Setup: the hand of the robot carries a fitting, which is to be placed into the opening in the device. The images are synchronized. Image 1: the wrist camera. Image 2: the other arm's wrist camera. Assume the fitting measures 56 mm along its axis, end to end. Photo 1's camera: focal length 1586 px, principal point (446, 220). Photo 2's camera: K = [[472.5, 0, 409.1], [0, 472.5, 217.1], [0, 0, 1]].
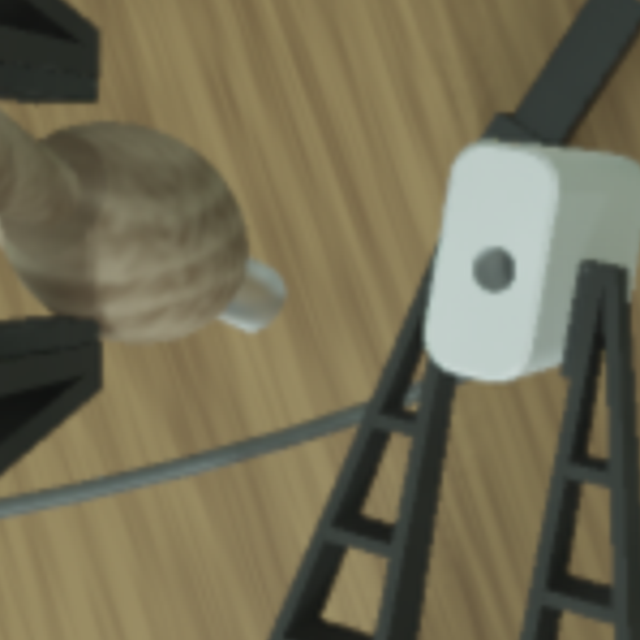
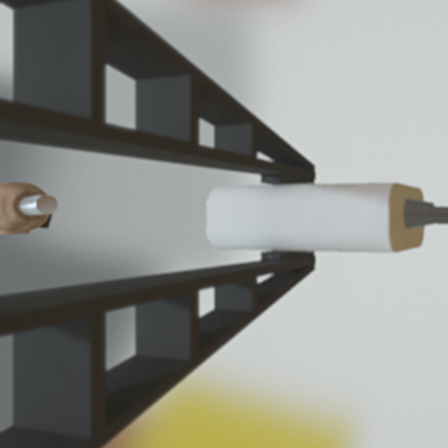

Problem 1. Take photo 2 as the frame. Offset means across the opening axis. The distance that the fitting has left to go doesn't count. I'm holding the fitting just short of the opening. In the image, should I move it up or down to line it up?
down

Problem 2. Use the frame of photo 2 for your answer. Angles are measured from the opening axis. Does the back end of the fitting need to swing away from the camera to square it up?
No

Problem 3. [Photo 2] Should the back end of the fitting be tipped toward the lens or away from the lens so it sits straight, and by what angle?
Toward the lens, 16°

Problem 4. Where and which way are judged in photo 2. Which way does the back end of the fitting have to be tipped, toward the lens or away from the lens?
Toward the lens

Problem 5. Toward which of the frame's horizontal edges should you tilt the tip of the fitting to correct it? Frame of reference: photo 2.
Toward the bottom edge

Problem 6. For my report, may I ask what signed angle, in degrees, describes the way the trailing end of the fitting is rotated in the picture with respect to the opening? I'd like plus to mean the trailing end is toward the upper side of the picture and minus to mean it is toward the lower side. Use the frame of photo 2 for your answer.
-2°

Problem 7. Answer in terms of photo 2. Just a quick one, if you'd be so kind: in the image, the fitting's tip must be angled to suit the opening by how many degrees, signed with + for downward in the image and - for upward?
+2°
